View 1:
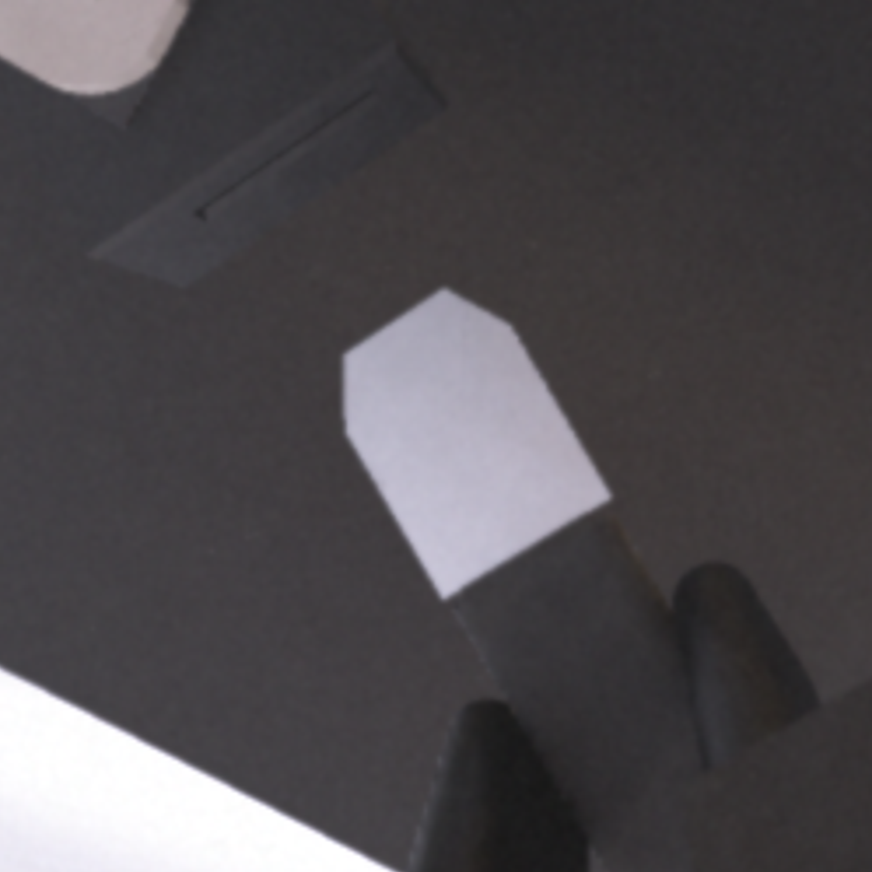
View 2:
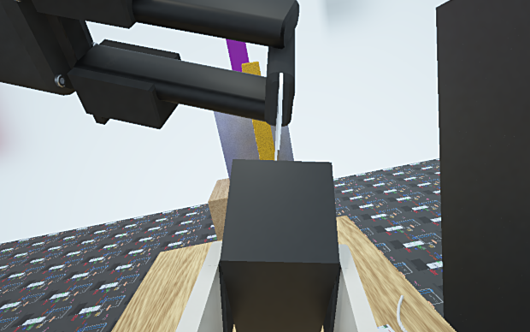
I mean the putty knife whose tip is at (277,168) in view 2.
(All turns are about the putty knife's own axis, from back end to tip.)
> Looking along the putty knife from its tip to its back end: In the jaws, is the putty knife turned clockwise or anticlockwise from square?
clockwise

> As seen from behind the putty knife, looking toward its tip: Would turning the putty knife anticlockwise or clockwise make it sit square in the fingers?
clockwise

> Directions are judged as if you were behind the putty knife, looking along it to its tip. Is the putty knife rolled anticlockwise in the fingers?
yes
